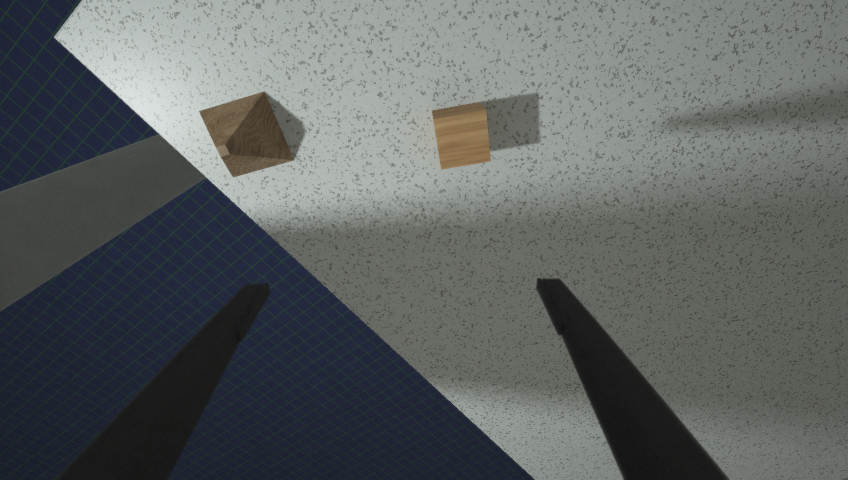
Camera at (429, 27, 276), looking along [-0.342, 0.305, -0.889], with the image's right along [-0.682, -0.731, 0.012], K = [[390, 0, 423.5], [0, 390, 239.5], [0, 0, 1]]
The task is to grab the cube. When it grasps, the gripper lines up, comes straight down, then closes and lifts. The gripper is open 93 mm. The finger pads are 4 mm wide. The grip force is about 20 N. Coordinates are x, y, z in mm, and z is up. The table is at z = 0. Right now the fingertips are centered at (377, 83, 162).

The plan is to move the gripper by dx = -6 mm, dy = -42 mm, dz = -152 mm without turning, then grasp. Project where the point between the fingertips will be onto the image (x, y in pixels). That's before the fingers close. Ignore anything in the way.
(462, 127)

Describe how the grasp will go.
It's held firmly, and lifts cleanly.

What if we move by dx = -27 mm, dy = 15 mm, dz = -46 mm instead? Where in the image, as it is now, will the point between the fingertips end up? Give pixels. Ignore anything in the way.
(422, 283)

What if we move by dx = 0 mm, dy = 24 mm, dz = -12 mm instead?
(361, 301)

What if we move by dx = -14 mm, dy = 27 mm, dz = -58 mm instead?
(388, 268)

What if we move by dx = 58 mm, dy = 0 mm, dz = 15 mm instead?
(247, 183)

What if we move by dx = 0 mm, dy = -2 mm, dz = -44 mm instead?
(409, 228)

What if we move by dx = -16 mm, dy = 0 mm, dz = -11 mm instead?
(433, 294)

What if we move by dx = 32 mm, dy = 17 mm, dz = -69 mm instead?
(338, 187)

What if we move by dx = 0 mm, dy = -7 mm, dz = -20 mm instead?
(417, 246)
